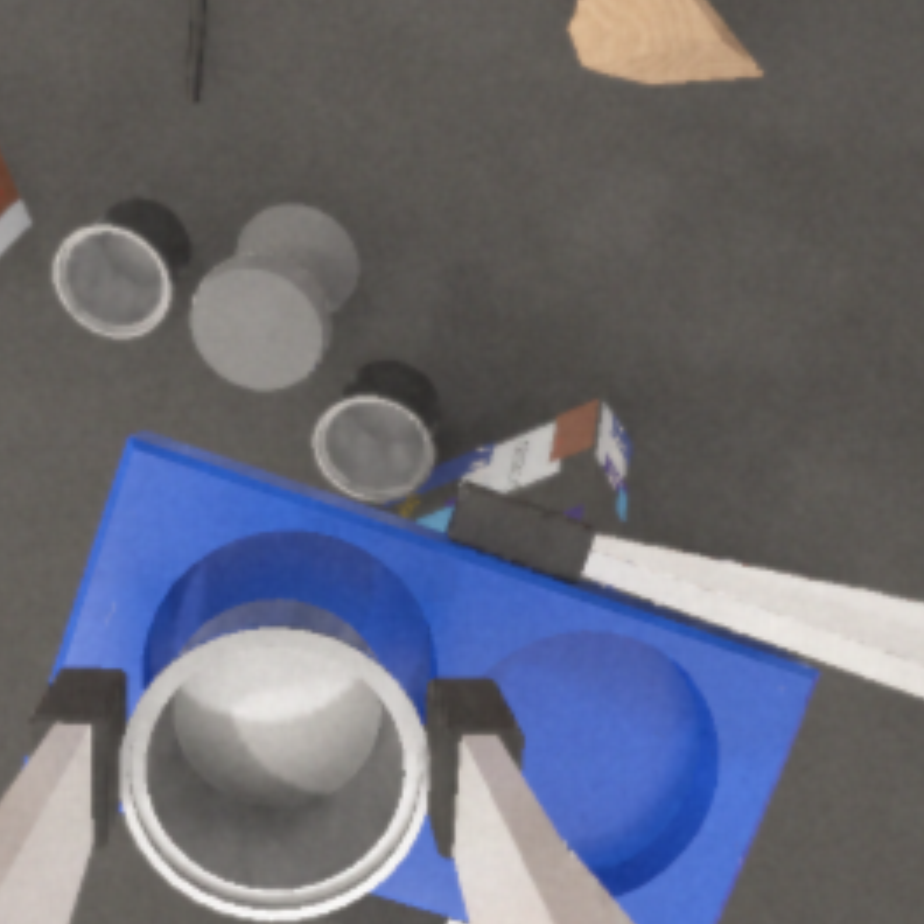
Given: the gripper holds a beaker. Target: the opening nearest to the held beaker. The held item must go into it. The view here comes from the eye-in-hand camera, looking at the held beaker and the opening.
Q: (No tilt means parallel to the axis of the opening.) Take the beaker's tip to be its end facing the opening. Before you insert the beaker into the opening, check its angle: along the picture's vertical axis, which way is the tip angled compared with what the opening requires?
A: Up
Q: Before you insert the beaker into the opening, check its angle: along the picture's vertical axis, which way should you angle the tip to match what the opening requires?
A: Down
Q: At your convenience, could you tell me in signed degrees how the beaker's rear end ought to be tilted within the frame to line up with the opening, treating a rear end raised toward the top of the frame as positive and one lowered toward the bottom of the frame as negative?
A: +3°
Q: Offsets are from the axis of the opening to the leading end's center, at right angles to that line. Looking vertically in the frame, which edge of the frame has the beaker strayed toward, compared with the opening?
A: The bottom edge
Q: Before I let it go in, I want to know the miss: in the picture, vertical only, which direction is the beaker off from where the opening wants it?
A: Down
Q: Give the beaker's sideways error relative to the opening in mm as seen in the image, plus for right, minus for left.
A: -1.4 mm
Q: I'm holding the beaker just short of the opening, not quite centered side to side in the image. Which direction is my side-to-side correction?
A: Rightward.
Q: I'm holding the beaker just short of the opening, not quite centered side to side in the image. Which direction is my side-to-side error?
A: Leftward.
